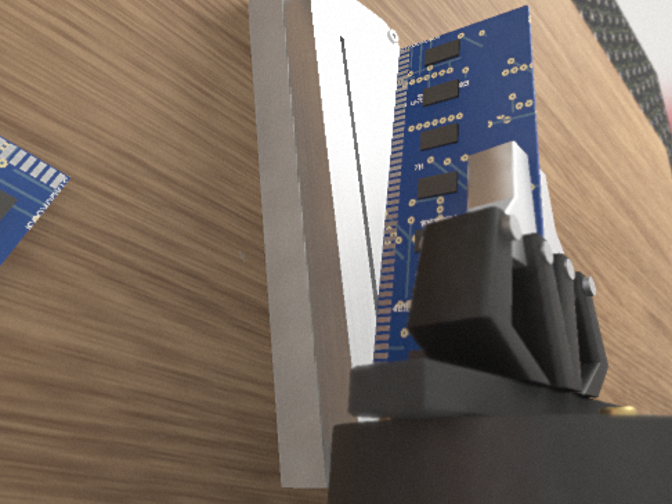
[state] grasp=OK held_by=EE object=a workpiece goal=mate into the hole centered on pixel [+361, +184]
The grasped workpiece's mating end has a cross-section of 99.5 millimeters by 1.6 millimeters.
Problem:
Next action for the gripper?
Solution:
Tilt the workpiece's back end 7° up in the image, pivoting on its leading end. Twist it 14° counterclockwise, as seen from its back end. Shift the workpiece 6 mm up in the image and 8 mm farther from the camera. Then push it straight in.

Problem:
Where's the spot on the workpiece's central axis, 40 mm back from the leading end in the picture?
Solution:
(536, 169)

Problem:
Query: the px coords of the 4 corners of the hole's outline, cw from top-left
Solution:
(340, 40), (344, 43), (385, 357), (381, 358)

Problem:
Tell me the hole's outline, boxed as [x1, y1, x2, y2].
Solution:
[340, 40, 385, 358]

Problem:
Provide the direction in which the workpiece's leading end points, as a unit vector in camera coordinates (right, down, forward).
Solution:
[-0.87, 0.17, 0.46]

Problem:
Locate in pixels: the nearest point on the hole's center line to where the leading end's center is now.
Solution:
(395, 172)

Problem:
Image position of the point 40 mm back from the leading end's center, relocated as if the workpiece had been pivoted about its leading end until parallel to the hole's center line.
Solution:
(530, 150)

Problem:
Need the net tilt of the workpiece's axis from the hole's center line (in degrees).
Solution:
7°
